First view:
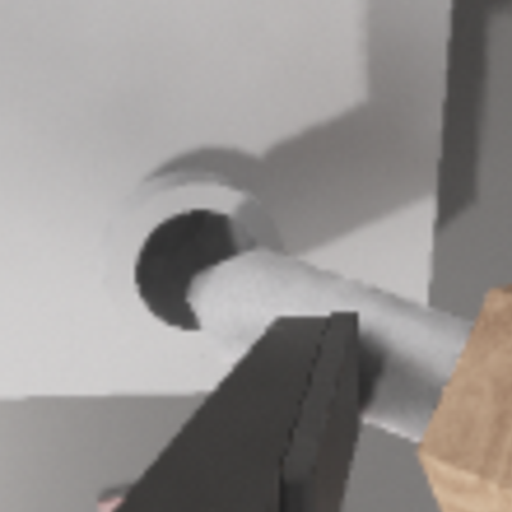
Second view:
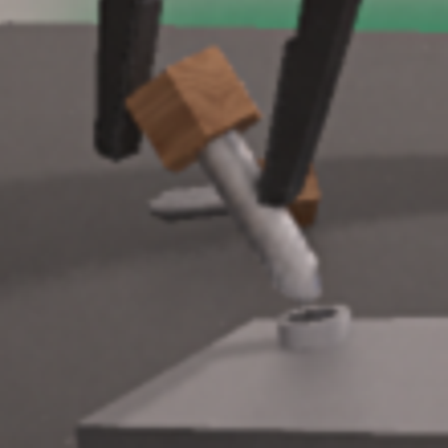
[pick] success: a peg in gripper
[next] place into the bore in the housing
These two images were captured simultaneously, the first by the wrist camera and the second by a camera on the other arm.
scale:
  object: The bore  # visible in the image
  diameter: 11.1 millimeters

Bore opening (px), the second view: (312, 315)
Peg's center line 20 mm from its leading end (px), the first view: (362, 350)
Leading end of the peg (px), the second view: (312, 300)
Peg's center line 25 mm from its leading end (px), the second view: (250, 200)

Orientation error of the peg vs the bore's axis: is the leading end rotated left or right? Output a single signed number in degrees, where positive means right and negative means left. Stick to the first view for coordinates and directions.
-27.9

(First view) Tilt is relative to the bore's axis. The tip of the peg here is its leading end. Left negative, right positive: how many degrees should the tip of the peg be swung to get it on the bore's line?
27.9°
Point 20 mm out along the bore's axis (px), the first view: (246, 340)
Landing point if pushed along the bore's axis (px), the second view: (314, 314)
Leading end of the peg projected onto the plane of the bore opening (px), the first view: (199, 280)
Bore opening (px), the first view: (198, 270)

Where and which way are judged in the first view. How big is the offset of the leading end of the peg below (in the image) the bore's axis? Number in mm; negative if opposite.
1

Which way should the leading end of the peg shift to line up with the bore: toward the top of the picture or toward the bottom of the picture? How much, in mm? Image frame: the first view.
1 mm up
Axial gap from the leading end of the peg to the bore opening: 3 mm
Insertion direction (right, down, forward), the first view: [-0.33, -0.29, 0.90]
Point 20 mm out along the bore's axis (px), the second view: (300, 222)
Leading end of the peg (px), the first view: (205, 290)
